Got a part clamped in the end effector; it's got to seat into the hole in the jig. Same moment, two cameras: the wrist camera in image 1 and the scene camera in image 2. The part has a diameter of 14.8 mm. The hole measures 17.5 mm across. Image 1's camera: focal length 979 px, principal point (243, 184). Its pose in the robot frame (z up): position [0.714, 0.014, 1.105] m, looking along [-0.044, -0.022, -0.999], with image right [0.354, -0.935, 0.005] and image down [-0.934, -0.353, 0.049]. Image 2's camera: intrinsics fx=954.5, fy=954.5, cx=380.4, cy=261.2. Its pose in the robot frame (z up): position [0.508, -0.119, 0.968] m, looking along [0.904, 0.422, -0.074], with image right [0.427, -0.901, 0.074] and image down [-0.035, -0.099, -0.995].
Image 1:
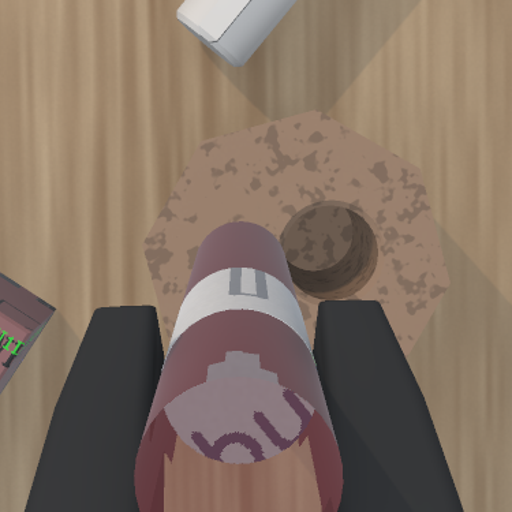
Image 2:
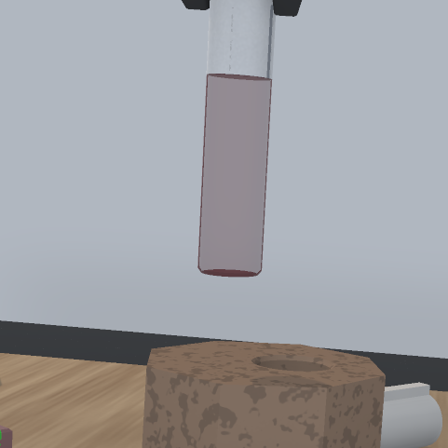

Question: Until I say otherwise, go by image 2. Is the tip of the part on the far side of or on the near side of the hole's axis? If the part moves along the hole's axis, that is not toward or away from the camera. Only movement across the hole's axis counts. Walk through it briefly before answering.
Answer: Tip at (229, 273), hole at (293, 362)
Gap along the axis ≈ 19.6 mm
Pushed straight in, it lands at (224, 356)
Its miss has a component of 2.8 px to the far side
Scale that way ≈ 0.79 px/mm
Offset = 2.8 / 0.79 = 3.5 mm
Final answer: far side
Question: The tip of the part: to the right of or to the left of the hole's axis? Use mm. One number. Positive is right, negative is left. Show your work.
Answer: Tip at (229, 273), hole at (293, 362)
Gap along the axis ≈ 19.6 mm
Pushed straight in, it lands at (224, 356)
Its miss has a component of 69.7 px left
Scale that way ≈ 4.31 px/mm
Offset = 69.7 / 4.31 = 16.2 mm
Final answer: -16.2
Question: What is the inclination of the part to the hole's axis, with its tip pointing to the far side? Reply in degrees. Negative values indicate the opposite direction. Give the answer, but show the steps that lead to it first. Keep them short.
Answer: If it were straight, the part would be seen about 84° from end-on
It's seen about 83° from end-on
Its tail end leans 84 - 83 = 1° to the near side, so its tip points to the far side
Final answer: 1
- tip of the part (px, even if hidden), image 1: (240, 265)
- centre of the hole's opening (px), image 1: (331, 253)
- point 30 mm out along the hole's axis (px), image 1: (349, 277)
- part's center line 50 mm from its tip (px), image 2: (240, 55)
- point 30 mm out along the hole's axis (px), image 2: (302, 234)
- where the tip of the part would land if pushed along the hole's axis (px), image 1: (240, 251)
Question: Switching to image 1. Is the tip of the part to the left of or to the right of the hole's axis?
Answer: left
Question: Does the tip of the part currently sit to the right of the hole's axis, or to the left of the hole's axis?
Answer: left
